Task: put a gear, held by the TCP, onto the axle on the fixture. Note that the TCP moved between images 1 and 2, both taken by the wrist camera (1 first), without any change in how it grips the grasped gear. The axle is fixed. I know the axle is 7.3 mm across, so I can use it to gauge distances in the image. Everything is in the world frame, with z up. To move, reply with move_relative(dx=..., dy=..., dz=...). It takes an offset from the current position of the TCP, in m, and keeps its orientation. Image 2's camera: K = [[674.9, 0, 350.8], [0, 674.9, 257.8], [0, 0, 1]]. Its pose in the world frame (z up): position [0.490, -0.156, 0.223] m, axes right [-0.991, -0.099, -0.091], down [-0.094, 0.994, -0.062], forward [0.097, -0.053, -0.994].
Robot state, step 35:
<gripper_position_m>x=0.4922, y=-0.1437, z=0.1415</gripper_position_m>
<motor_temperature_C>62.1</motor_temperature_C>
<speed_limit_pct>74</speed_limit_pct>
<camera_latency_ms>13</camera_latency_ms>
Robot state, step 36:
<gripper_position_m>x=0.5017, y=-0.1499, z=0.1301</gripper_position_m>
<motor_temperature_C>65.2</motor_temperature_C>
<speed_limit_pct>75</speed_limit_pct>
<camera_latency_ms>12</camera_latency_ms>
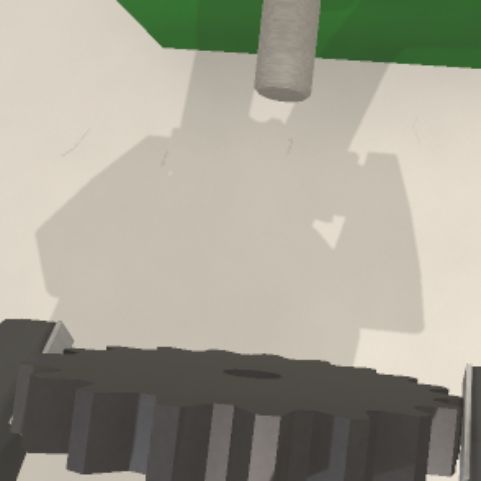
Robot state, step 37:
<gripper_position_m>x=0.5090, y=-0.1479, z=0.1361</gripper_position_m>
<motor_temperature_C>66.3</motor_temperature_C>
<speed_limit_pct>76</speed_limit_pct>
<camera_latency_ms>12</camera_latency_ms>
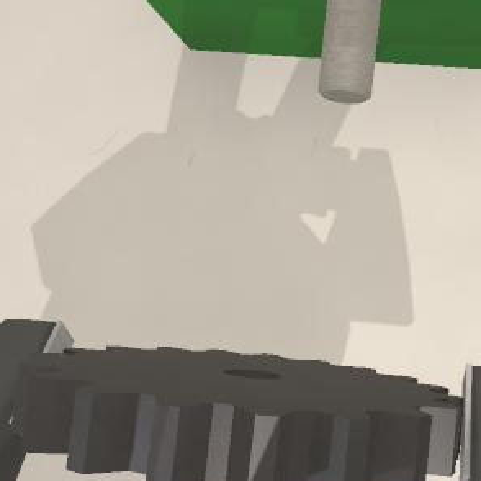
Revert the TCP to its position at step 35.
move_relative(dx=-0.0168, dy=0.0042, dz=0.0054)
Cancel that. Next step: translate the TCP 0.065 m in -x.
move_relative(dx=-0.0650, dy=0.0000, dz=0.0000)
